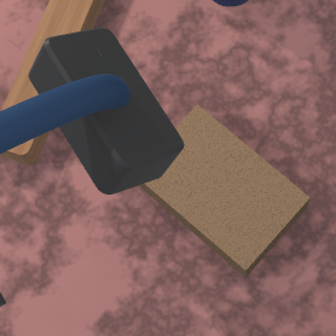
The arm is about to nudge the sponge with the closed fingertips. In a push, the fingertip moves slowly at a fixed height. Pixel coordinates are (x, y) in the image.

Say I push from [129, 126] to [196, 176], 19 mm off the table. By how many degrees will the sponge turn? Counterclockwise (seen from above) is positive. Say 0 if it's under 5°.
0
